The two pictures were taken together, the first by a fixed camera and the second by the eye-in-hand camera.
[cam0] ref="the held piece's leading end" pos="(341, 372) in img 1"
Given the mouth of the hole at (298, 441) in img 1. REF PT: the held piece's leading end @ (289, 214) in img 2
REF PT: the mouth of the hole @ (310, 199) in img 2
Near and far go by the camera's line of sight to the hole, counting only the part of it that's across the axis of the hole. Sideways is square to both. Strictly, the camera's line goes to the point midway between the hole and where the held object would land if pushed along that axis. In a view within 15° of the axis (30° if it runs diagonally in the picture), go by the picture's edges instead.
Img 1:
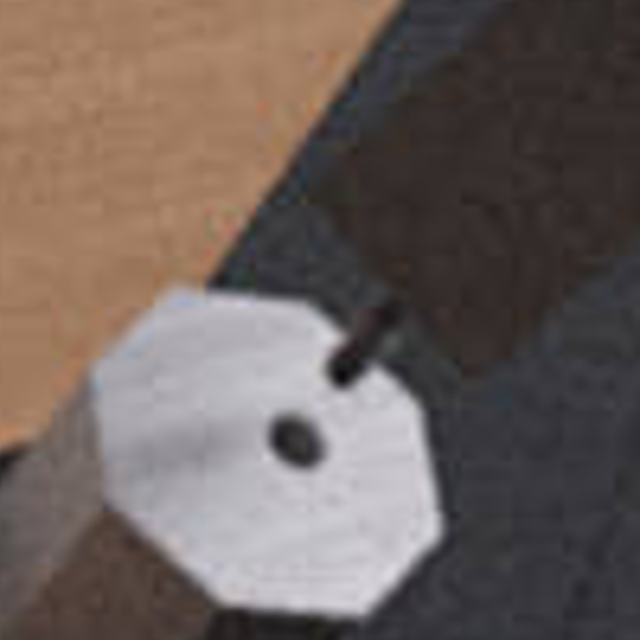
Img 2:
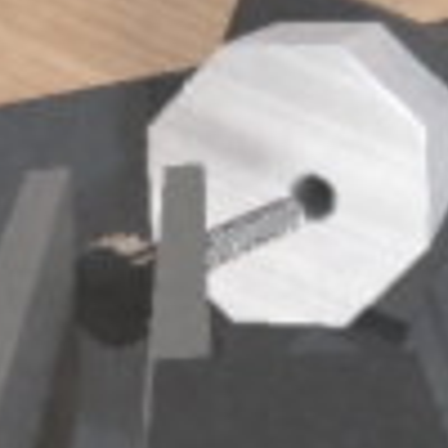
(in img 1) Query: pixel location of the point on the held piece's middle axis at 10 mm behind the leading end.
(371, 334)
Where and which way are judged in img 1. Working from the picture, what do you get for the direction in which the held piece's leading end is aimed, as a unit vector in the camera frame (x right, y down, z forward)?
[-0.25, 0.38, 0.89]
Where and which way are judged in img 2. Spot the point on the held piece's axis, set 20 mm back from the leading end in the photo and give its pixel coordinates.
(185, 261)
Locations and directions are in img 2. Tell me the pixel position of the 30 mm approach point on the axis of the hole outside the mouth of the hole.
(244, 268)
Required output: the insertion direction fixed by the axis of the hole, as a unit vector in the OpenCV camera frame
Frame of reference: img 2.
[0.24, -0.14, 0.96]
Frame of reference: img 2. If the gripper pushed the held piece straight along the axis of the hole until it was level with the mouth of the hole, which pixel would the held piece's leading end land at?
(310, 192)
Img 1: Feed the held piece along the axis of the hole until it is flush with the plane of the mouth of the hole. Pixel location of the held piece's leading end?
(291, 435)
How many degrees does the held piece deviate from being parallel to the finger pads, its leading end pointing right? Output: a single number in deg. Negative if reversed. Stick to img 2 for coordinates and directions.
+33
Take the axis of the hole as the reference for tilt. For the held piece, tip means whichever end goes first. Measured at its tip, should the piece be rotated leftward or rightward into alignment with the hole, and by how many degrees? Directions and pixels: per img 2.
Leftward, 17°
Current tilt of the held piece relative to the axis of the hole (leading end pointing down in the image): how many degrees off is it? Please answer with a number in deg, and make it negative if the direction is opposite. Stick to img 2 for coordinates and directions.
-1
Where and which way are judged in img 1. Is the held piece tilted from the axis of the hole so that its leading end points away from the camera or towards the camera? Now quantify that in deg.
17° away
